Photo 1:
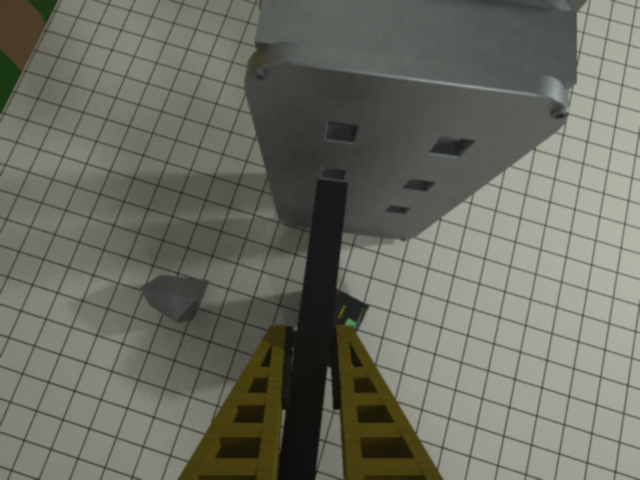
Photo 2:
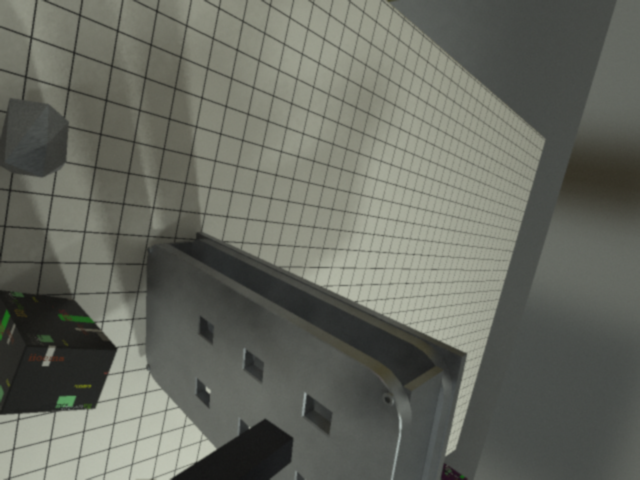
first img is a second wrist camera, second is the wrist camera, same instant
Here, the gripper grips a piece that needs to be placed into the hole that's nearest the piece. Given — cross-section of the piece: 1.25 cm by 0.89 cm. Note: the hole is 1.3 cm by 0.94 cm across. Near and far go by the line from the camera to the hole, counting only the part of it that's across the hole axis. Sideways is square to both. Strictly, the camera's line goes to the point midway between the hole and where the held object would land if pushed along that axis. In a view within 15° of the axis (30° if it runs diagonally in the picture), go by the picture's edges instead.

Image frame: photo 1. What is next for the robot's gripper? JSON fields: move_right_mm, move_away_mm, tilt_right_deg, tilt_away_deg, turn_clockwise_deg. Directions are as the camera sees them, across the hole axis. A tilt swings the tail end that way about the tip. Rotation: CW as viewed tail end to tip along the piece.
{"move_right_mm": 0.9, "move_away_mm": 2.0, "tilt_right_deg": 0, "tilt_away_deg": 6, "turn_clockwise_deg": 1}
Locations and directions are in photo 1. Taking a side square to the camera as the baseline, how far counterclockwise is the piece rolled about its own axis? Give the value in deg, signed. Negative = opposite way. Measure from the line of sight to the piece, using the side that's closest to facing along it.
-1
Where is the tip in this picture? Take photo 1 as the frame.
(331, 188)
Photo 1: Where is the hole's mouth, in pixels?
(341, 133)
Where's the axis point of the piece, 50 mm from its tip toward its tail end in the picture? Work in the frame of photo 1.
(310, 360)
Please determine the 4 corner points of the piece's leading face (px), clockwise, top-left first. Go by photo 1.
(319, 179), (345, 182), (342, 197), (318, 194)
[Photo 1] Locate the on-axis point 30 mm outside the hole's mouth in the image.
(329, 225)
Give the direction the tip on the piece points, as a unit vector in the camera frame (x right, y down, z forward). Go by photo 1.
[0.13, -0.94, 0.30]
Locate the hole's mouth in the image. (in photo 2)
(316, 414)
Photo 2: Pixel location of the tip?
(279, 438)
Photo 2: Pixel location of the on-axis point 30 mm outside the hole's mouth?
(248, 453)
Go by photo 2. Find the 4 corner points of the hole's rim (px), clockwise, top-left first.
(305, 393), (331, 412), (328, 436), (302, 416)
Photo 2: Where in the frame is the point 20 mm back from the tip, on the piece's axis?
(230, 473)
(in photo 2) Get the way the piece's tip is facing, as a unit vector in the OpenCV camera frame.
[0.63, -0.12, 0.77]
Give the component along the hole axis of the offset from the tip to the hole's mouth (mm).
19 mm
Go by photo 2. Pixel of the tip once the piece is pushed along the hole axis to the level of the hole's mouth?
(320, 415)
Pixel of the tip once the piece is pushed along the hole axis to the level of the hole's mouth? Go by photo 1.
(339, 130)
